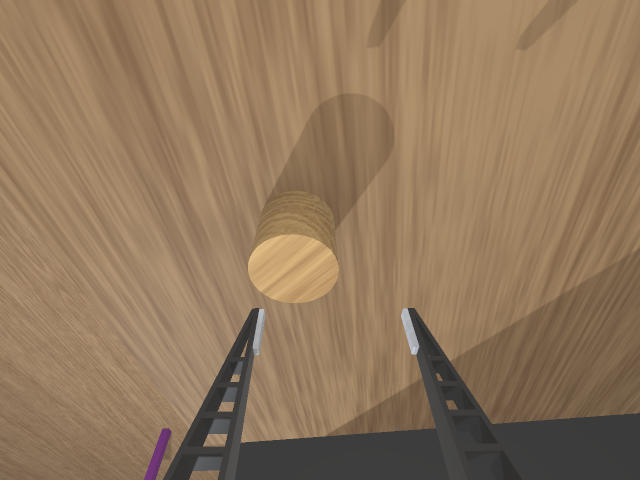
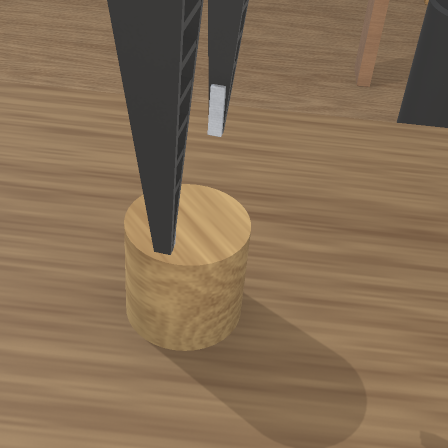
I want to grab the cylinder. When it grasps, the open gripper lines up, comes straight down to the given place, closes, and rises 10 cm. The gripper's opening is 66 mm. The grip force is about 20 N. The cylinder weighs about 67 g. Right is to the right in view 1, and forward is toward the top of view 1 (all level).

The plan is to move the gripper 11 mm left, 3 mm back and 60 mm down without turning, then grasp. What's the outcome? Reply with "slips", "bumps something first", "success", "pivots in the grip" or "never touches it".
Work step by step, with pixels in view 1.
Open fingertips: (259, 243) and (362, 244)
Their height above the table: 27 mm
Way in: a finger hits the cylinder at (253, 270).
Answer: bumps something first

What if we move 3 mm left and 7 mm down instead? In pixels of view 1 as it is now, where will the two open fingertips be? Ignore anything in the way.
(260, 301) and (392, 301)

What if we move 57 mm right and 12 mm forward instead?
(386, 292) and (527, 292)

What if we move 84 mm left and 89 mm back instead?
(146, 408) and (250, 407)

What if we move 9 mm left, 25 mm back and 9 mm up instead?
(250, 359) and (381, 358)

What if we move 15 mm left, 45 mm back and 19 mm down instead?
(252, 337) and (360, 337)

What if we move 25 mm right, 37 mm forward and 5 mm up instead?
(315, 258) and (478, 258)

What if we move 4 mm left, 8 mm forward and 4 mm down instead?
(256, 294) and (394, 294)

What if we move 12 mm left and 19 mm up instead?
(231, 347) and (383, 346)
